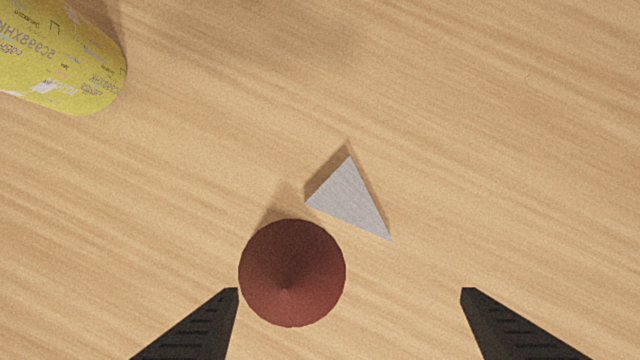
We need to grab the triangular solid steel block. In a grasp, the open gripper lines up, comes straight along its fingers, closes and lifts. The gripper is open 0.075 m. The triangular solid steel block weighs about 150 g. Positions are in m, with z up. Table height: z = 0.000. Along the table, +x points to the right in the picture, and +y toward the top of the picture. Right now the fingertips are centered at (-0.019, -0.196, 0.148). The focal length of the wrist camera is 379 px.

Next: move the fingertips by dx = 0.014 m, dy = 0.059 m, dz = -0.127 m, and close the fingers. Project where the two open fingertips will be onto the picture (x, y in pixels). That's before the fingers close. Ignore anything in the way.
(300, 162) and (410, 162)

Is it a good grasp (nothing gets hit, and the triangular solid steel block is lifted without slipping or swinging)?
No

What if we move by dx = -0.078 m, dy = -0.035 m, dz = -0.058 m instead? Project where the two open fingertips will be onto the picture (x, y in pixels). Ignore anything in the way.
(101, 338) and (256, 338)

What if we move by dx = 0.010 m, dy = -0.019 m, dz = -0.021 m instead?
(276, 331) and (468, 331)

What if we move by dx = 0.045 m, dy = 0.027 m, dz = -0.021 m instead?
(364, 212) and (553, 212)
